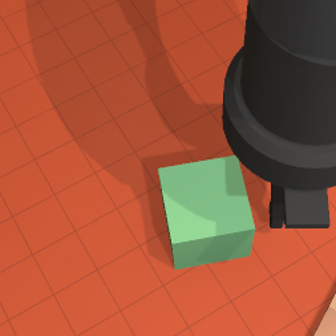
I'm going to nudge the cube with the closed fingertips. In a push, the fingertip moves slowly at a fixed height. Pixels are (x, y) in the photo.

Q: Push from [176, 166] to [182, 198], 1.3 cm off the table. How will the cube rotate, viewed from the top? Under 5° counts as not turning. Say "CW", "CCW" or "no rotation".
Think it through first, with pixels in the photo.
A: In the photo, it goes mostly down.
The center of mass is at [205, 213]. Projected to the push's height, it's at [205, 221].
The push's line passes left of the center of mass.
Pushing down, left of the center of mass, turns it counterclockwise.
Answer: CCW
